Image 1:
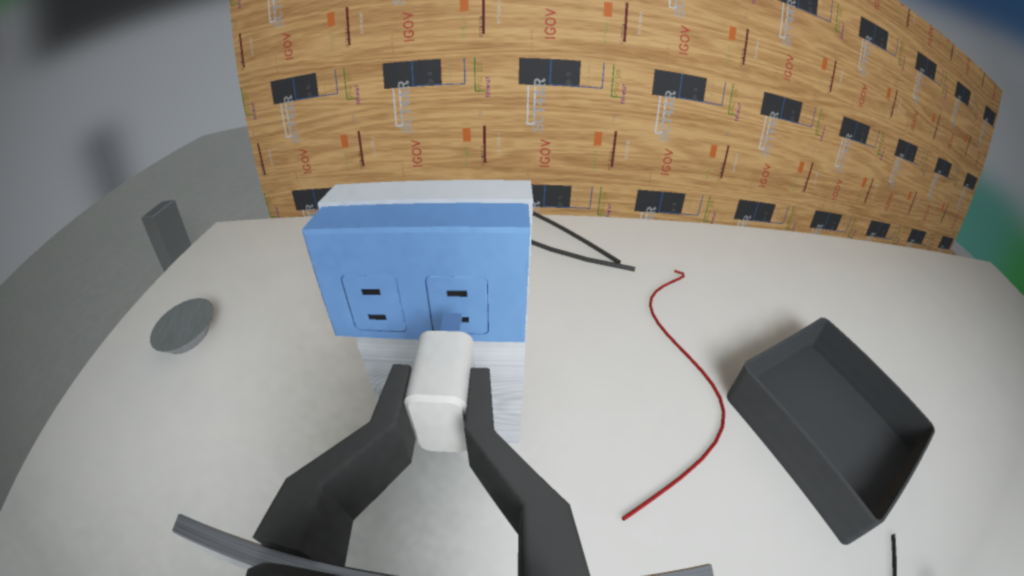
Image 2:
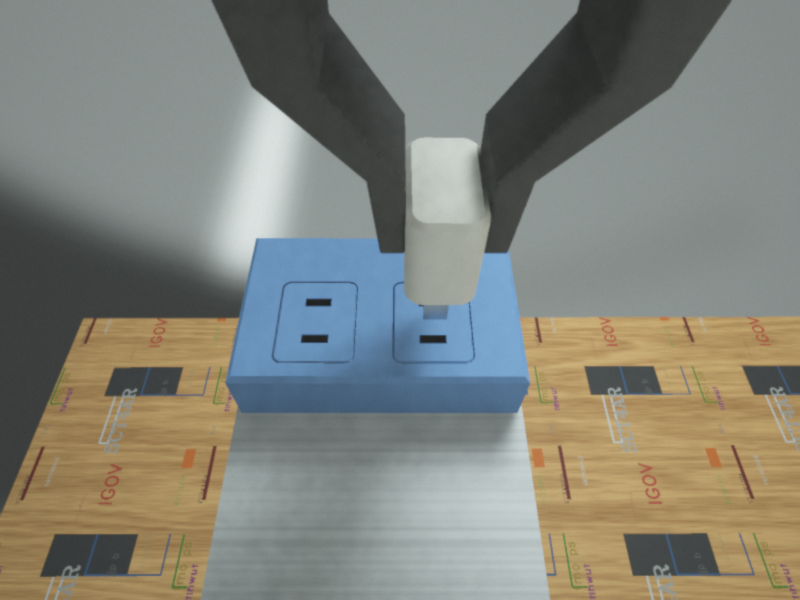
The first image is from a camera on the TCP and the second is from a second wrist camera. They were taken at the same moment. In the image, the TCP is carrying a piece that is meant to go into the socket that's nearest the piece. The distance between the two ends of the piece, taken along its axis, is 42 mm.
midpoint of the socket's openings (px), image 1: (458, 306)
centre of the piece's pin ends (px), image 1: (454, 327)
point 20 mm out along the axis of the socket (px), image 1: (451, 344)
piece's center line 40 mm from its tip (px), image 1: (440, 422)
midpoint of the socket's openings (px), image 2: (432, 320)
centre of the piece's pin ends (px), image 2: (433, 298)
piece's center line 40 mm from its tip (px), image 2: (445, 186)
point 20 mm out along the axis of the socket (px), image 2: (436, 277)
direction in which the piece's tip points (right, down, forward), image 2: [-0.01, 0.59, 0.81]
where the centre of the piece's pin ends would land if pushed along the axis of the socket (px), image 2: (431, 321)
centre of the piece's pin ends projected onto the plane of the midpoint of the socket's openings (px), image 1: (457, 307)
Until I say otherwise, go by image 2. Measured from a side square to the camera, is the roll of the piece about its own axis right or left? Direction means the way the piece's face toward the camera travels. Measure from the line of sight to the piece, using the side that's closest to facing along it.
right
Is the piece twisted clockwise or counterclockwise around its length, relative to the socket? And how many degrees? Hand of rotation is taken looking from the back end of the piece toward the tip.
0°
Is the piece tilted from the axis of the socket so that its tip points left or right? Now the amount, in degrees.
0°
